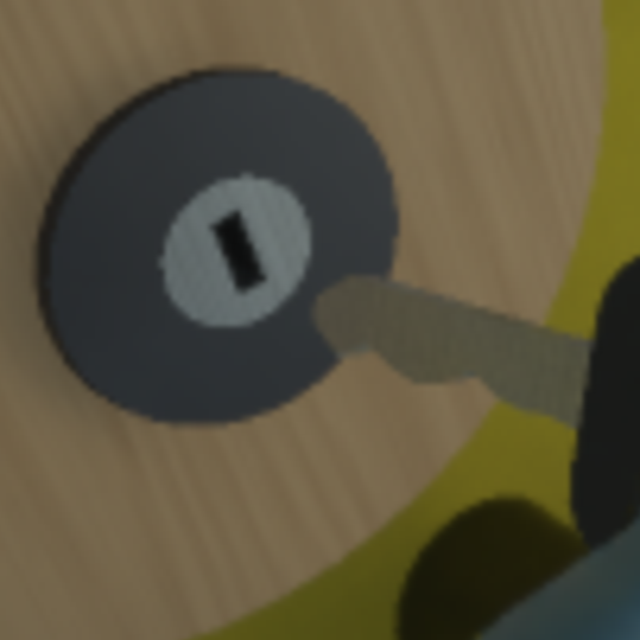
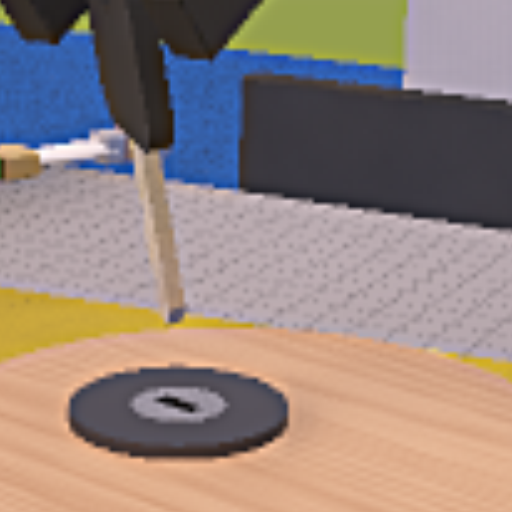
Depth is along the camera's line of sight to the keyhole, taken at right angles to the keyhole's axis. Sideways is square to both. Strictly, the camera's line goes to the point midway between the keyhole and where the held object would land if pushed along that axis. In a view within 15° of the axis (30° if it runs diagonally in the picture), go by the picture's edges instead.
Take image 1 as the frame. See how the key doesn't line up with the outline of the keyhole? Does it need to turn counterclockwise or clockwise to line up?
counterclockwise
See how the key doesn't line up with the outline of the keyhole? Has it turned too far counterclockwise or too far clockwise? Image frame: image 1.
clockwise
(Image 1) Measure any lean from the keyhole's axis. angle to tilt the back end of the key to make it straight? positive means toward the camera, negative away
+9°
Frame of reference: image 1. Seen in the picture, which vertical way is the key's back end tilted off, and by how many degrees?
Up, 6°
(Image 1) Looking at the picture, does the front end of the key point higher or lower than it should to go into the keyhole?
lower
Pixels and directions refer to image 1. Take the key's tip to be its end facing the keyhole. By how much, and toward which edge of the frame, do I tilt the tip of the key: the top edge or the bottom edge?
6° toward the top edge
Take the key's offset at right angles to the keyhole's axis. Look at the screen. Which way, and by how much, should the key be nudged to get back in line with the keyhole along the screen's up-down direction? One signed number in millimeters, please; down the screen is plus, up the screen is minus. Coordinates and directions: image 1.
-1.0 mm
